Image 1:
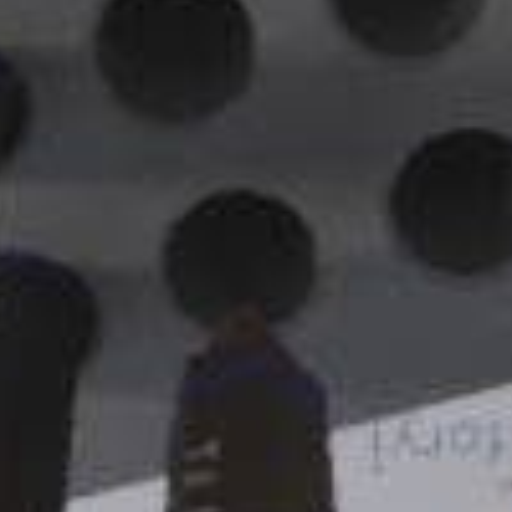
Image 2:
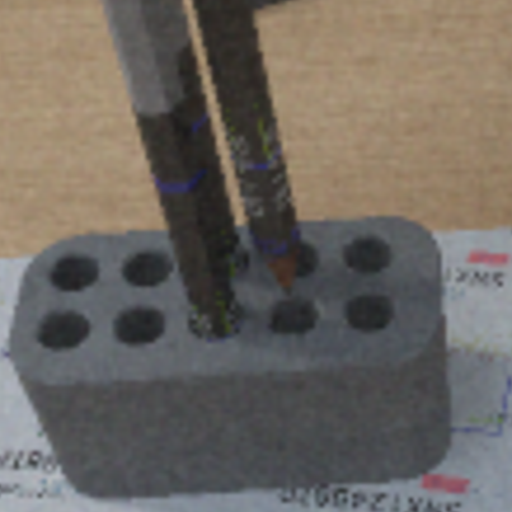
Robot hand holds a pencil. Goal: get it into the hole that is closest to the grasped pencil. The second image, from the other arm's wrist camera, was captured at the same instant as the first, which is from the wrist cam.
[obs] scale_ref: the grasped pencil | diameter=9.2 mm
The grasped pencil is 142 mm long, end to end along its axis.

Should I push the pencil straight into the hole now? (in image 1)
Yes. It's lined up and straight, so slide it straight in.
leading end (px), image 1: [243, 304]
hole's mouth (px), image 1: [241, 267]
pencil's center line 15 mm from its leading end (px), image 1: [246, 407]
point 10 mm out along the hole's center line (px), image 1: [245, 326]
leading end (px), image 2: [289, 294]
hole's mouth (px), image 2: [293, 314]
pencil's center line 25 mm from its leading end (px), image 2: [269, 207]
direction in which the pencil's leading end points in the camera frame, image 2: [0.04, 0.65, 0.76]
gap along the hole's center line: 6.4 mm
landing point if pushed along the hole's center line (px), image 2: [293, 314]
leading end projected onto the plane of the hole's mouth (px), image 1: [241, 267]
